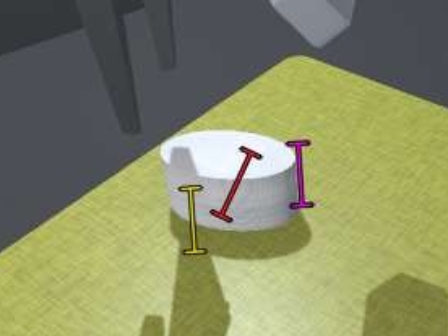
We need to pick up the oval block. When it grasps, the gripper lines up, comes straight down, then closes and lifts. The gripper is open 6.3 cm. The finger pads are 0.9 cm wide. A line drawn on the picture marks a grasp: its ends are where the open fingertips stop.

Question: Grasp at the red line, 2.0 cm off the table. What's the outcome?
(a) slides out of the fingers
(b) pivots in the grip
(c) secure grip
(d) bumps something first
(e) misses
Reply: c
